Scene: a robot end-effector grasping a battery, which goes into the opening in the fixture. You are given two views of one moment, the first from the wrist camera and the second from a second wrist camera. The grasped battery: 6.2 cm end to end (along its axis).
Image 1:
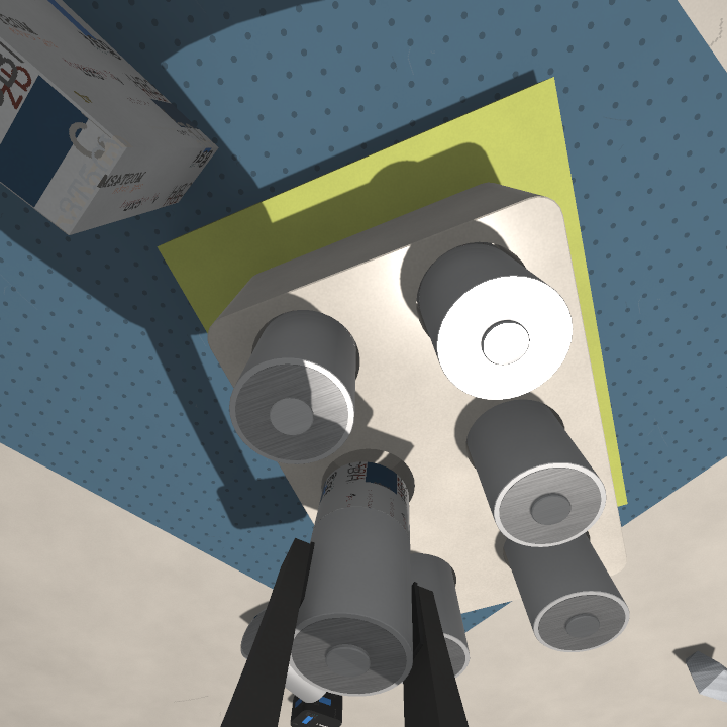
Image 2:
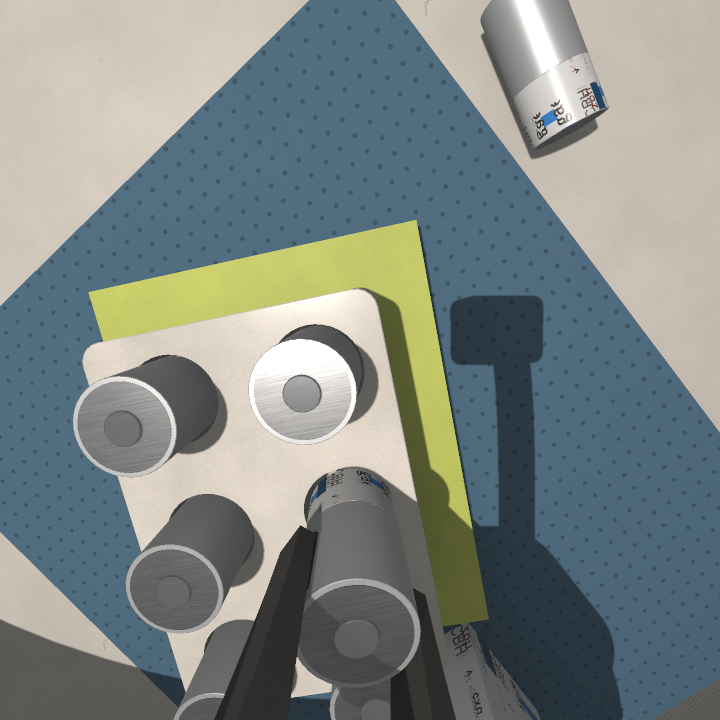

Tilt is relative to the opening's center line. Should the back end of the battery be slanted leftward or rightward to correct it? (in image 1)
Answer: It should be slanted rightward.
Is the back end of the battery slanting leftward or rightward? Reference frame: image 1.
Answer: It slants leftward.
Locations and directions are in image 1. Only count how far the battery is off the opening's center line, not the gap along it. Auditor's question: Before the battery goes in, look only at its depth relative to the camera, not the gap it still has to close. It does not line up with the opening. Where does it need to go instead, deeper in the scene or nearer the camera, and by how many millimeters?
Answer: Nearer the camera, 2.9 mm
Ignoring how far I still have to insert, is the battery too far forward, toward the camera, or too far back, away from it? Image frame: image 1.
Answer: It's too far back.
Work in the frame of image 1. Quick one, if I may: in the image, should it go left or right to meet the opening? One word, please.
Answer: right
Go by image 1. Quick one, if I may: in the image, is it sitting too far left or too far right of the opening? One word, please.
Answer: left
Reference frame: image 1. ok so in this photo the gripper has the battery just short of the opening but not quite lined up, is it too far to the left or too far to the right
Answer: too far to the left
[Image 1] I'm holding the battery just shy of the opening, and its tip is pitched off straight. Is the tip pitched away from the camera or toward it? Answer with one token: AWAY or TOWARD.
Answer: AWAY
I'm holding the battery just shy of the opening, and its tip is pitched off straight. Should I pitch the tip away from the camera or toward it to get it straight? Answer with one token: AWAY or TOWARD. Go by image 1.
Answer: TOWARD
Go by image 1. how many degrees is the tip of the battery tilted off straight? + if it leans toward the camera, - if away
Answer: -2°
